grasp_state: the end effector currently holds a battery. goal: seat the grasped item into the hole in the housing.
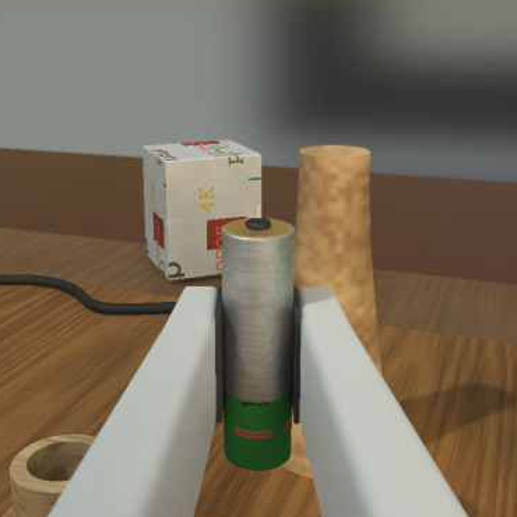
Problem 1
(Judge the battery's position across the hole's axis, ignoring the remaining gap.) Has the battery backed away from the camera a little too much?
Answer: No
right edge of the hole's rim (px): (100, 458)
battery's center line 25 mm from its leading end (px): (257, 344)
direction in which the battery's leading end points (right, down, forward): [0.01, 0.97, 0.25]

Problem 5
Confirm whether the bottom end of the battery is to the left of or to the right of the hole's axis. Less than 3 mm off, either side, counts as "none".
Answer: right

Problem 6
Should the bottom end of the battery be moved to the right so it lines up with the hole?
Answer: no
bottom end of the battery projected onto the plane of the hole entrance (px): (257, 462)
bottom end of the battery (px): (257, 452)

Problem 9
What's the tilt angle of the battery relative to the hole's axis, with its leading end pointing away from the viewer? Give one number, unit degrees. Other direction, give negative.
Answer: 1
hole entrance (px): (63, 460)
